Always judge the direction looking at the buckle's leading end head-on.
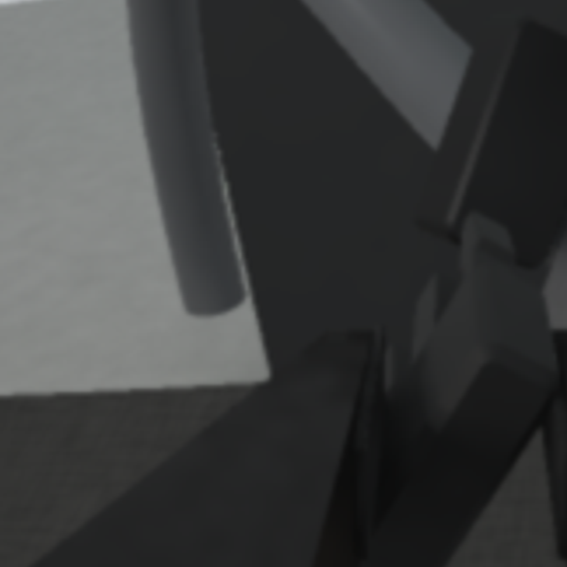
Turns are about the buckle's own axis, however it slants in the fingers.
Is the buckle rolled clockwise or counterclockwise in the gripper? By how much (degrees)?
30° counterclockwise
